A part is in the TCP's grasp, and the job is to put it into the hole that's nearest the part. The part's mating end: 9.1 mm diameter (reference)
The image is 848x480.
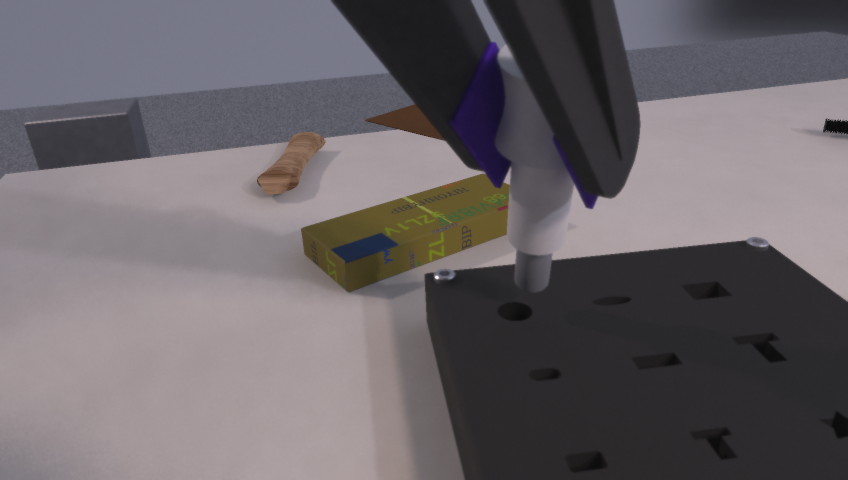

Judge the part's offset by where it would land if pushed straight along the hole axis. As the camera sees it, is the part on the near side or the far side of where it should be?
the far side
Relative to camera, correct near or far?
Near
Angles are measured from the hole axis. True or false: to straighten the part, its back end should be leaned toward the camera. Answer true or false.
false
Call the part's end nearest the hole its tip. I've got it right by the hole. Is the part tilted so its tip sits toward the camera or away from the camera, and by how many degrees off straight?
Tip away from the camera, 16°
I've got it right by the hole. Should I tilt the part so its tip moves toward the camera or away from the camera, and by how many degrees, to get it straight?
Tip toward the camera, 16°
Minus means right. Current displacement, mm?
-4 mm
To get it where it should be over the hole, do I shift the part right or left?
left
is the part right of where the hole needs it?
yes
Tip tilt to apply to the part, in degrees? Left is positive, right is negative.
-2°
